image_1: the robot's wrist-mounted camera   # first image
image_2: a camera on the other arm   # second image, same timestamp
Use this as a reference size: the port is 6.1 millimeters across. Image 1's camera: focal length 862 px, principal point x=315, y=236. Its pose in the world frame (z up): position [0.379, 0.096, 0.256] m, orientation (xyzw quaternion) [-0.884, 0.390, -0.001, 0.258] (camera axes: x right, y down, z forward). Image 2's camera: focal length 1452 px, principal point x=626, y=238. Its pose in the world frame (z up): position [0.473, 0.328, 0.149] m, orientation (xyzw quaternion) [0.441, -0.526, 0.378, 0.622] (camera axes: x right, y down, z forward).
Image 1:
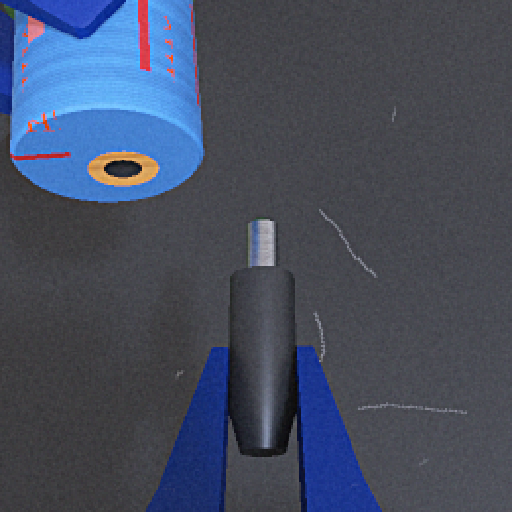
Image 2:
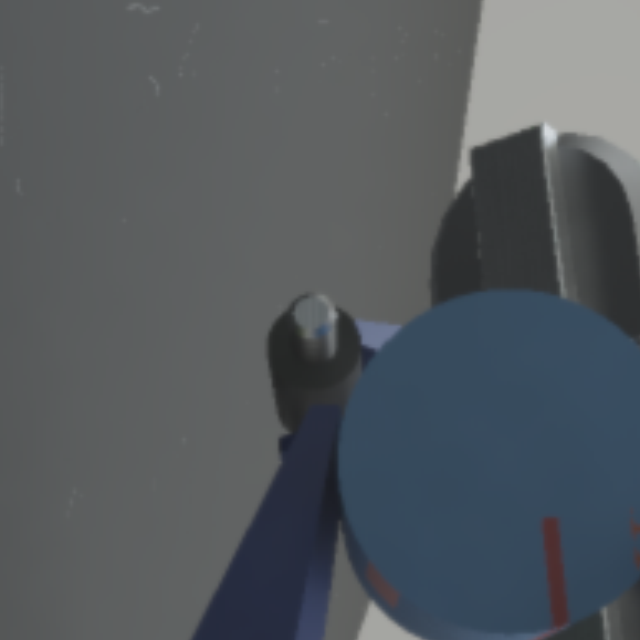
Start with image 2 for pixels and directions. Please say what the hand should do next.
Tilt the held barrel plug's tail end 5° up in the image, pivoting on its tip. Move the held barrel plug 16.4 mm right and 20.9 mm down in the image. Then push it straight in.
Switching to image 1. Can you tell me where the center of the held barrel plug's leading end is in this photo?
x=262, y=221
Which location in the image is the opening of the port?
x=123, y=169
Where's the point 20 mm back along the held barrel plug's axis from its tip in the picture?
x=262, y=327
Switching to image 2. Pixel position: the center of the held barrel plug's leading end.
x=311, y=313
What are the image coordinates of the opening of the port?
x=451, y=494
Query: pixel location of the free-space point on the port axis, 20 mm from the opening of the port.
x=441, y=519
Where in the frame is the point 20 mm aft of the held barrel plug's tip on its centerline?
x=316, y=369
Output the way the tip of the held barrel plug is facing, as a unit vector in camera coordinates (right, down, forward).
[0.17, -0.40, -0.90]
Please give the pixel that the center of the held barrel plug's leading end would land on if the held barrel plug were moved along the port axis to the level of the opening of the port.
x=310, y=300
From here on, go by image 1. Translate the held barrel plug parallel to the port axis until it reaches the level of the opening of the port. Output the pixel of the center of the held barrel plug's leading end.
x=260, y=197
